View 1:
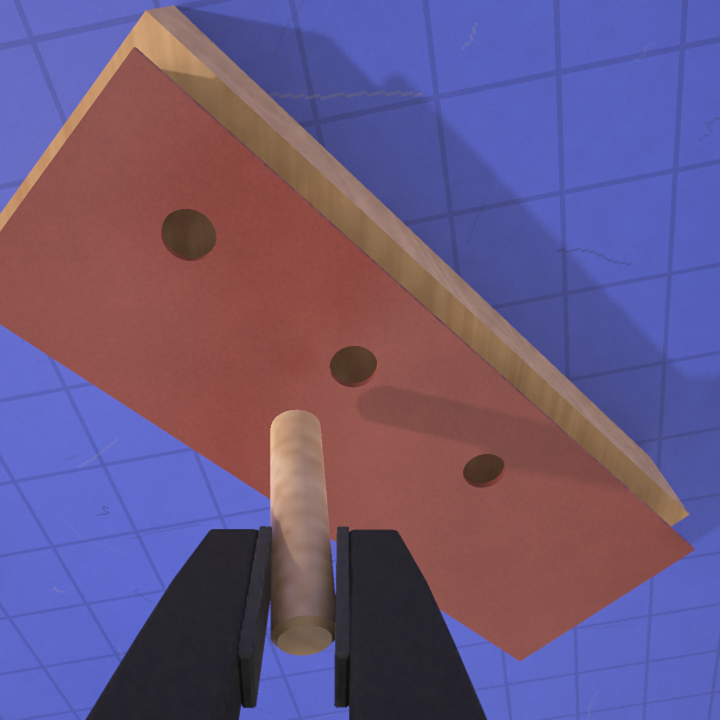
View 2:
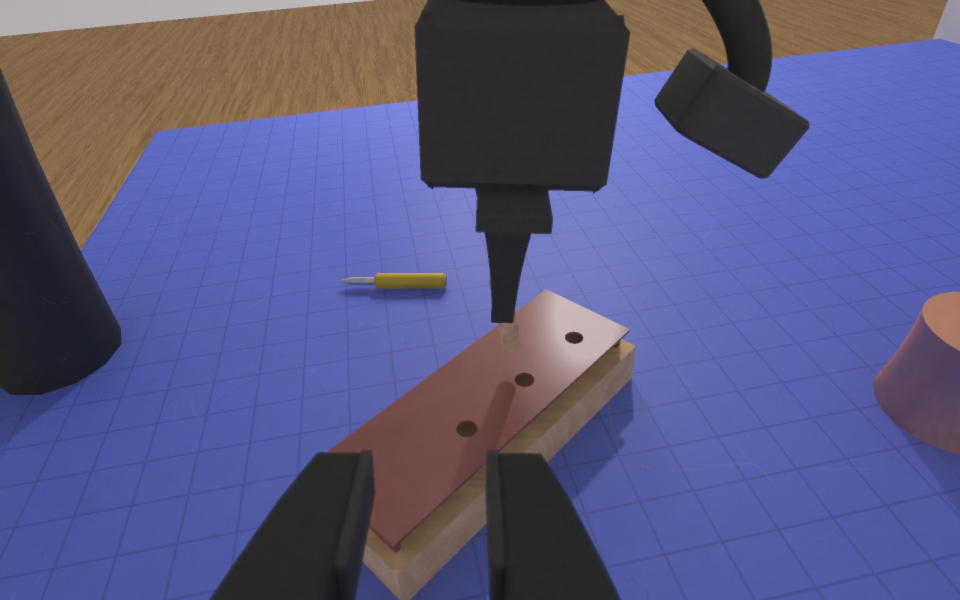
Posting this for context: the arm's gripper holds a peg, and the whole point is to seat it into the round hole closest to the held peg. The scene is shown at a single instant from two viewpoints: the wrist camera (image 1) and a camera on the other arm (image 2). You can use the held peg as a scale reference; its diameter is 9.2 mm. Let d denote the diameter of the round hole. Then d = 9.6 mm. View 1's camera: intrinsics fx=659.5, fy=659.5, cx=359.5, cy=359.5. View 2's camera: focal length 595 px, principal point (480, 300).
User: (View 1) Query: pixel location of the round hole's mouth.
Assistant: (353, 366)

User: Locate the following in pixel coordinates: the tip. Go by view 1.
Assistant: (295, 425)

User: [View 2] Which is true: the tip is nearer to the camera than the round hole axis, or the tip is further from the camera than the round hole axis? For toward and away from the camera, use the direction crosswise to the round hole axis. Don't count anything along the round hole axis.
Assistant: further

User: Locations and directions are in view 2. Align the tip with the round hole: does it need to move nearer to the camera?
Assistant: yes

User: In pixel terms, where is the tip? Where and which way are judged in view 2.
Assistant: (512, 346)

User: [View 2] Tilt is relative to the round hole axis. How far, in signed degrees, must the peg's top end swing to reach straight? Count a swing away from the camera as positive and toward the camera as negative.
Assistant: +3°

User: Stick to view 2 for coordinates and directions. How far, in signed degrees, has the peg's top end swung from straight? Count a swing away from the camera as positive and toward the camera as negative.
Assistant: -3°

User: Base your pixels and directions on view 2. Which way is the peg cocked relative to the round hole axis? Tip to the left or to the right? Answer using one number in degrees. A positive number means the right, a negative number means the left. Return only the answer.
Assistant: +7

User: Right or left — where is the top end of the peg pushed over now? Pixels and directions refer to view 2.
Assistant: It is pushed over to the left.

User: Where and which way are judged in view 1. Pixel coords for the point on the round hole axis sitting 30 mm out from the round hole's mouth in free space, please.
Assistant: (362, 463)

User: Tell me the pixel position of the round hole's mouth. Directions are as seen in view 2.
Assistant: (524, 379)

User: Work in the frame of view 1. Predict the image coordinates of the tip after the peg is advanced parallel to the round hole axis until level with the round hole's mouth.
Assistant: (297, 390)

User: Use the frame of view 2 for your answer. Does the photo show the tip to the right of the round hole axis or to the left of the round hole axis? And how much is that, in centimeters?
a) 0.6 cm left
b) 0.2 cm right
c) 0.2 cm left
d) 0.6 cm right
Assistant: a

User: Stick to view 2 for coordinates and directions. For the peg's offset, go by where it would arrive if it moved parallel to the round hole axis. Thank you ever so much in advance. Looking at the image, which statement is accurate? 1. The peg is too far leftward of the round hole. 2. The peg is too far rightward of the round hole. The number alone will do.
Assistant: 1

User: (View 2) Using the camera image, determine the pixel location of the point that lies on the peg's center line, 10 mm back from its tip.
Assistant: (509, 331)

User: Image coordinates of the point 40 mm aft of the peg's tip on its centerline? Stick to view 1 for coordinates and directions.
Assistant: (304, 622)

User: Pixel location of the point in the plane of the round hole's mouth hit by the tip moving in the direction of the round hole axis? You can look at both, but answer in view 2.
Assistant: (512, 363)

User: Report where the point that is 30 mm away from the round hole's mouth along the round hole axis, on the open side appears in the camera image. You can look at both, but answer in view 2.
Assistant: (524, 332)

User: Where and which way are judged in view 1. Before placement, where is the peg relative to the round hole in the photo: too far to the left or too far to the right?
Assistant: It's too far to the left.

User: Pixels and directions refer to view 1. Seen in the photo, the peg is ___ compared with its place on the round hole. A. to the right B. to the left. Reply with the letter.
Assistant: B

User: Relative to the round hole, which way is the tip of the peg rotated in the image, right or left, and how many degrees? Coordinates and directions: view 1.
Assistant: Left, 3 degrees

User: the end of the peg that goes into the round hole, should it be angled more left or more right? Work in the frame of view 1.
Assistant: right
